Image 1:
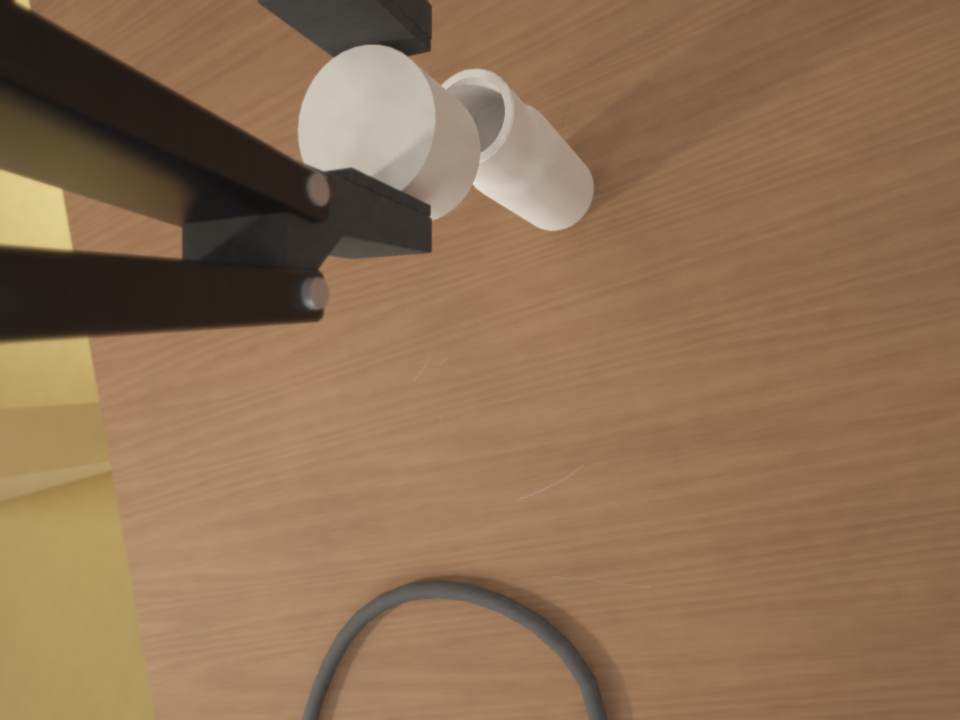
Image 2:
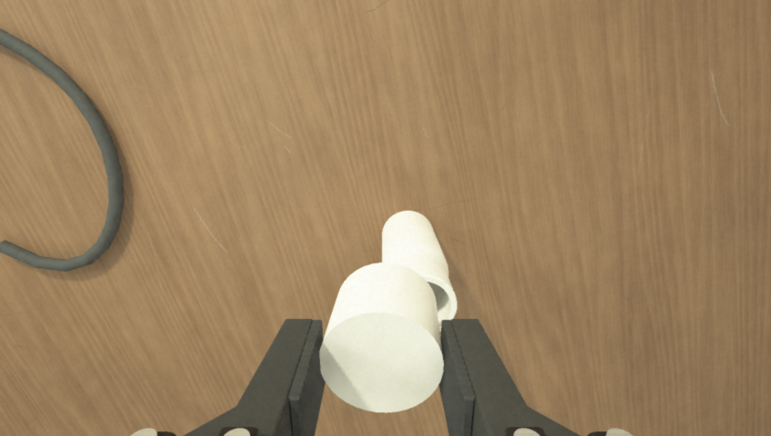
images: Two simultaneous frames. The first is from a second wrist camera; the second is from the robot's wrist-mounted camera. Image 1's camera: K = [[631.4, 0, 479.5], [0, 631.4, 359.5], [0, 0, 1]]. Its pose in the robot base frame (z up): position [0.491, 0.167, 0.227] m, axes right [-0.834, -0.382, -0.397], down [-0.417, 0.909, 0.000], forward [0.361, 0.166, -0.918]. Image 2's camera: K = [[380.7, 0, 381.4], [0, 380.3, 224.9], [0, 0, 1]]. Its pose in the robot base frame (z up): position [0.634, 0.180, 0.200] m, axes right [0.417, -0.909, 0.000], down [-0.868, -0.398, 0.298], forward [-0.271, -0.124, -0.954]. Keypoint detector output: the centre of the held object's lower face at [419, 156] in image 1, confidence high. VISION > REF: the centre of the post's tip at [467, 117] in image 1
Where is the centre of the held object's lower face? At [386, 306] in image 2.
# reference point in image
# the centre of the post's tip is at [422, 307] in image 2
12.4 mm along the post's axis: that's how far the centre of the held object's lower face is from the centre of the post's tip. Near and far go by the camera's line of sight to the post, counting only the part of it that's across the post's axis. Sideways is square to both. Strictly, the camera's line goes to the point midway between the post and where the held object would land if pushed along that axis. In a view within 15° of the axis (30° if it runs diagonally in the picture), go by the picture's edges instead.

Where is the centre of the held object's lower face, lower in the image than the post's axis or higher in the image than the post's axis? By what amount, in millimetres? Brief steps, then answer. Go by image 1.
Leading end at [419, 156], post at [467, 117]
Gap along the axis ≈ 12.4 mm
Pushed straight on, it lands at [442, 170]
Its miss has a component of 58.0 px toward the bottom of the picture
Scale that way ≈ 3.99 px/mm
Offset = 58.0 / 3.99 = 14.5 mm
Answer: lower, 14.5 mm
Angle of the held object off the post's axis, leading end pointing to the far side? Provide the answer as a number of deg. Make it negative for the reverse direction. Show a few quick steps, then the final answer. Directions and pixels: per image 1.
If it were straight, the held object would be seen about 34° from end-on
It's seen about 28° from end-on
Its tail end leans 34 - 28 = 6° to the near side, so its leading end points to the far side
Answer: 6
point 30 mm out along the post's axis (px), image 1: [409, 67]
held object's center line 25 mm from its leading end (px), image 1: [367, 128]
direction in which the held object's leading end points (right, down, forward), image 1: [0.34, -0.07, 0.94]
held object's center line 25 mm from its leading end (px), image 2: [381, 361]
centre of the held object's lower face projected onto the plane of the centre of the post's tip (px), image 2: [386, 289]
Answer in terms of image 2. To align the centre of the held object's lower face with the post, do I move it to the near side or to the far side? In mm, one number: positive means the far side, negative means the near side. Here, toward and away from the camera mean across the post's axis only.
8.7
